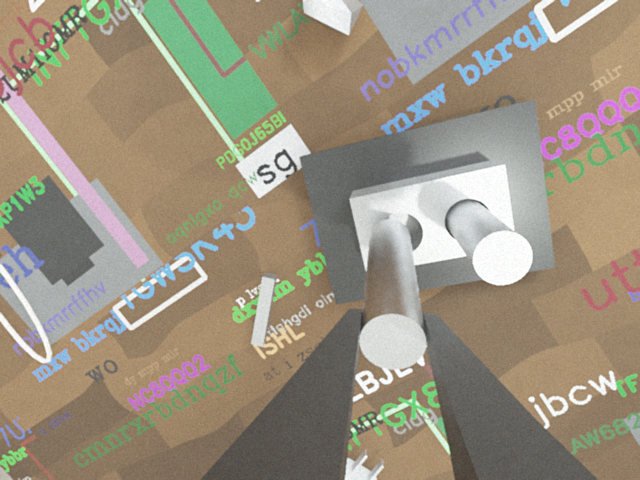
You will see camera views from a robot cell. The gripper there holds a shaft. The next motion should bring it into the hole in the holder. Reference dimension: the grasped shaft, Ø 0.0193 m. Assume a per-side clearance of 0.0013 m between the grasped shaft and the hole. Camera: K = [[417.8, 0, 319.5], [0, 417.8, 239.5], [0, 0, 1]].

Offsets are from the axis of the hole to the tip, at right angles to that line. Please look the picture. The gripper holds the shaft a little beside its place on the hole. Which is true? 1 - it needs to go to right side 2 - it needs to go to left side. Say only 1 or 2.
1
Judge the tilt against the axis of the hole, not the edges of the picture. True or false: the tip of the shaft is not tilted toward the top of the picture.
False
